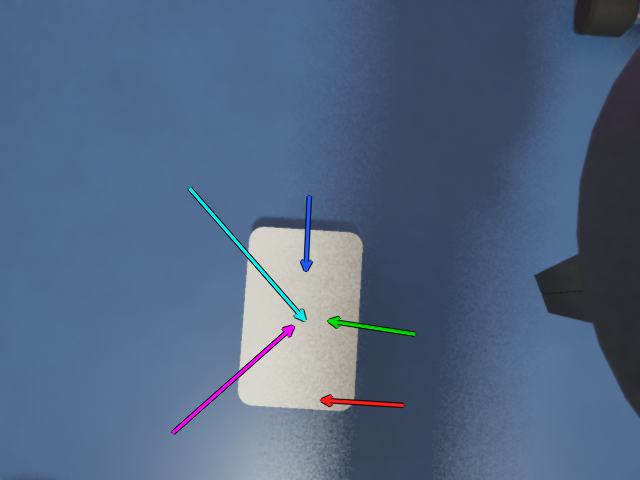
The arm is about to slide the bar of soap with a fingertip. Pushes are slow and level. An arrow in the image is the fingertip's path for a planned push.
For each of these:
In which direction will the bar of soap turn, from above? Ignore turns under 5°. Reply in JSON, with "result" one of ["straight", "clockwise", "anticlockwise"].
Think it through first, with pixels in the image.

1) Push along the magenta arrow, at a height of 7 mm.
Center of mass: (301, 317)
Path: (173, 432) to (292, 327)
The line of the push goes through the center of mass.
The fingertip meets that side 45° from head-on, so it slides along it, and the force ends up right of the center of mass.
That turns it counterclockwise.
Answer: {"result": "anticlockwise"}
